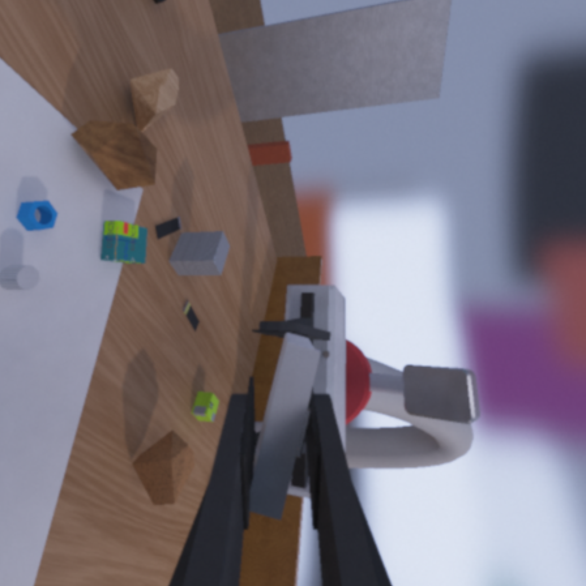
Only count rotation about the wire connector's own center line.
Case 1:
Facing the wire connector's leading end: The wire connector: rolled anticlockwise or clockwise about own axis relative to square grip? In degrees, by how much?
15° anticlockwise
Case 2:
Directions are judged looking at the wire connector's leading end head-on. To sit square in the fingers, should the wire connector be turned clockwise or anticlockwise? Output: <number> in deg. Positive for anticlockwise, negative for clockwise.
-15
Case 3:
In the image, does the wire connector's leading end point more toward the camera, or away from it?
away
